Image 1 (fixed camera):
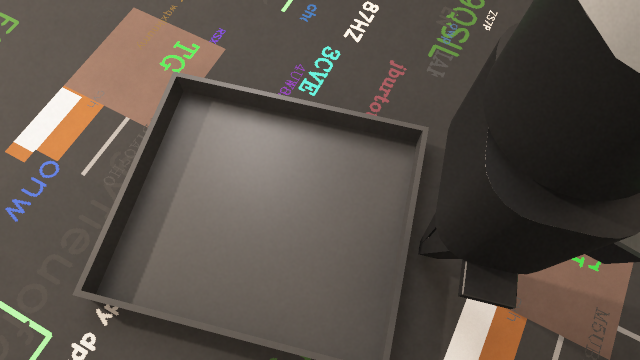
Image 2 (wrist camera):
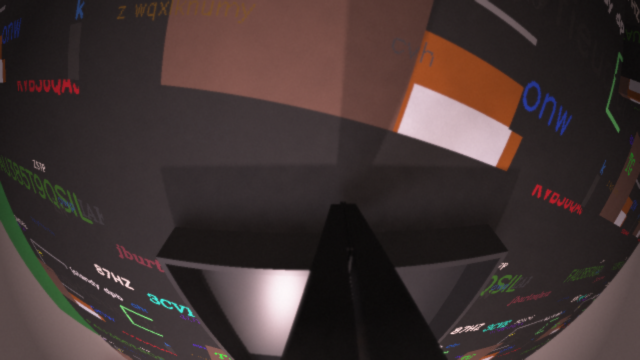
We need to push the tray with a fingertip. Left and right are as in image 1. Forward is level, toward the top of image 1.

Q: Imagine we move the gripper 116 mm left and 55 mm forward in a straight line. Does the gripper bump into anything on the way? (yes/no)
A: yes
